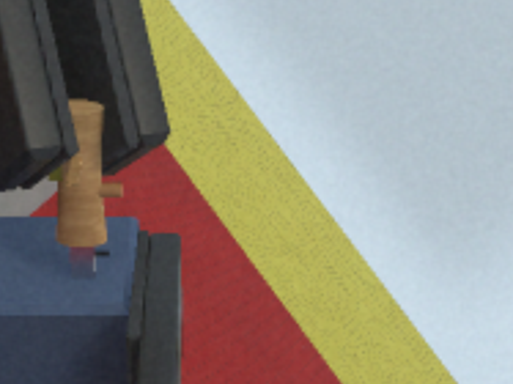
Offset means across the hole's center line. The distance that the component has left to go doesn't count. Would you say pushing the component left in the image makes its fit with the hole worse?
Yes
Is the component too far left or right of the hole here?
left
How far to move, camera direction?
6.3 mm away from the camera.
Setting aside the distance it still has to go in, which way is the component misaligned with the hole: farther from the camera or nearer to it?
Nearer
